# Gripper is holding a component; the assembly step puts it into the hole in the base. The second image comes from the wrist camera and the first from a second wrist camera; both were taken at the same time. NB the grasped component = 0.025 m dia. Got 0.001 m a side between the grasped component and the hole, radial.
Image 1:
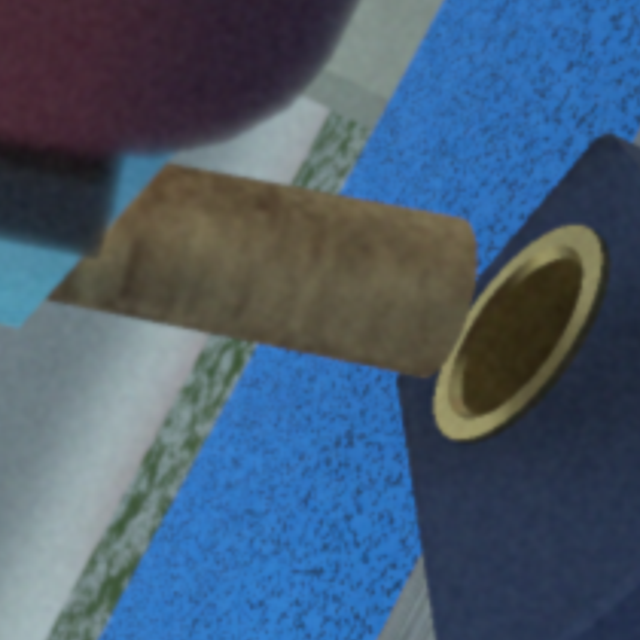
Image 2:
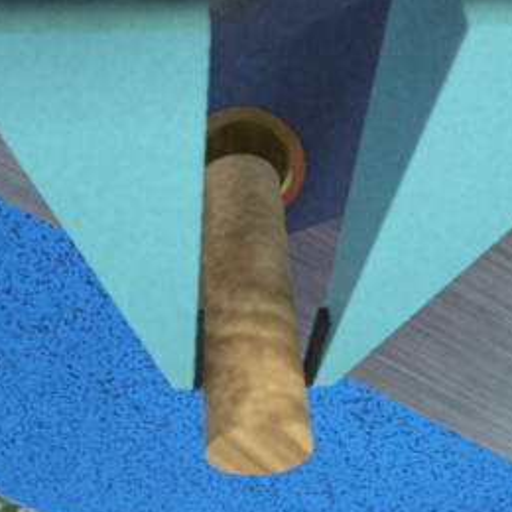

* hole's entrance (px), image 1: (511, 332)
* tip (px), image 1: (439, 297)
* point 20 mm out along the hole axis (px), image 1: (391, 270)
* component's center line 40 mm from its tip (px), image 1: (178, 246)
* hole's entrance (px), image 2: (243, 166)
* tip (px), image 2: (236, 189)
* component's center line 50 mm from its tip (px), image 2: (248, 328)
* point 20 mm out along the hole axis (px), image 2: (232, 205)
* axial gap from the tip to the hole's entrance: 11.6 mm
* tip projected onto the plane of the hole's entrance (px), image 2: (243, 168)
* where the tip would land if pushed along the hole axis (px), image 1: (509, 333)
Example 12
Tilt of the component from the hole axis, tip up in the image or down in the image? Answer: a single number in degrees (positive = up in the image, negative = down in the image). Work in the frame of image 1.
16.4
